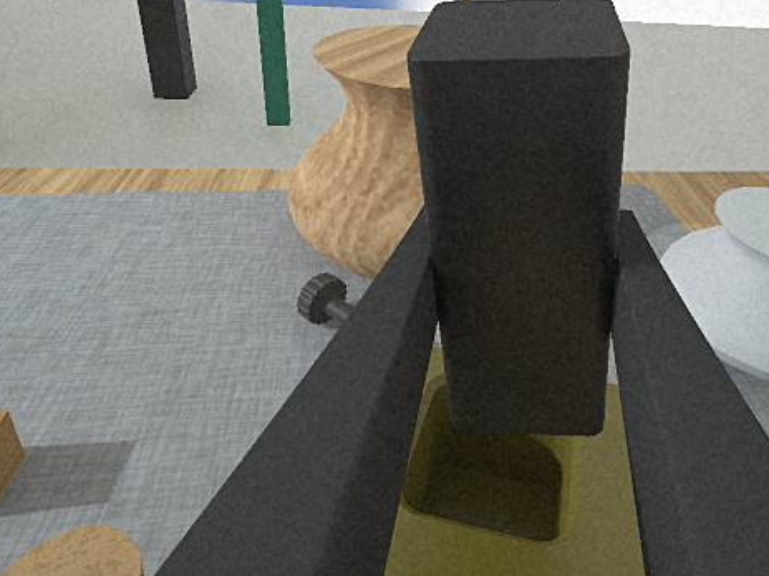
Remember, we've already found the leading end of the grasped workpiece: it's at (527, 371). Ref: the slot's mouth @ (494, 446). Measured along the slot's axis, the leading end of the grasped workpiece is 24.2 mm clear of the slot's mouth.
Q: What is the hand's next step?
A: Tilt the grasped workpiece's tail end 7° right and 4° away from the camera, pivoting on its tip. Roll it 6° clockwise, as seen from its tail end. Move the grasped workpiece 5 mm left. Then guide it straight in.

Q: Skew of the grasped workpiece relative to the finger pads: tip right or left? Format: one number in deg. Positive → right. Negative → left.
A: 1

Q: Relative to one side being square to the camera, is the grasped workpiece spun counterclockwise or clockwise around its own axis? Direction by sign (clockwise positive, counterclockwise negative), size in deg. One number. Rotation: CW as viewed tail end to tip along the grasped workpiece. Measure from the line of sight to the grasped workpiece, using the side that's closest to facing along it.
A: 2
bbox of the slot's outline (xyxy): [394, 372, 576, 542]
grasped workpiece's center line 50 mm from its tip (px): (523, 176)
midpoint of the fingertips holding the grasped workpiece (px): (526, 228)
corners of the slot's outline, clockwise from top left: (439, 372), (576, 401), (567, 542), (394, 500)
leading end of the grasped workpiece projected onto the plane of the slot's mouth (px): (516, 446)
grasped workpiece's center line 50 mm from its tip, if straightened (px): (558, 170)
